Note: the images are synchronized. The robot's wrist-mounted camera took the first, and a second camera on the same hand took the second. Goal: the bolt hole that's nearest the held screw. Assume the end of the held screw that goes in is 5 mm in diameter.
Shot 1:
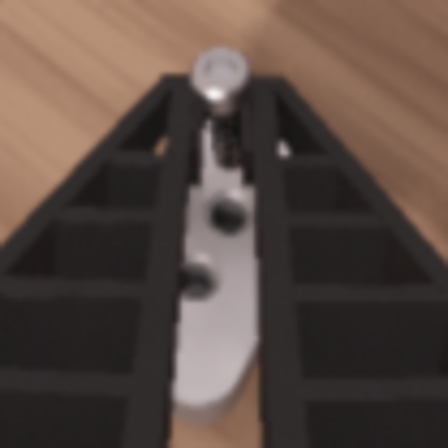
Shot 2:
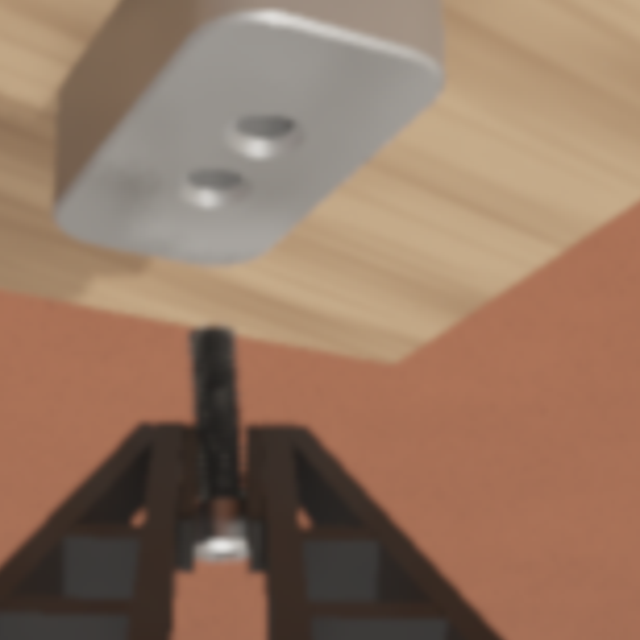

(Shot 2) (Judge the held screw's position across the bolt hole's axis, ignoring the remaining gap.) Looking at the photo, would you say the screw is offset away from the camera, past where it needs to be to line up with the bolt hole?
Yes

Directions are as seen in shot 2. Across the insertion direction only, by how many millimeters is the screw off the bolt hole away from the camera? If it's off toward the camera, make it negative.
+3 mm

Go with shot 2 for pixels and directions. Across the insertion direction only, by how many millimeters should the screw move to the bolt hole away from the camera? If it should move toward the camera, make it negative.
-3 mm

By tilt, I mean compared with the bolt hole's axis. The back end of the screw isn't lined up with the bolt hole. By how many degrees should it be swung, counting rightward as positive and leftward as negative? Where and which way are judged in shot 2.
-4°

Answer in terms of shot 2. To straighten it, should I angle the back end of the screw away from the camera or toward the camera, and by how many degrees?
Toward the camera, 6 degrees
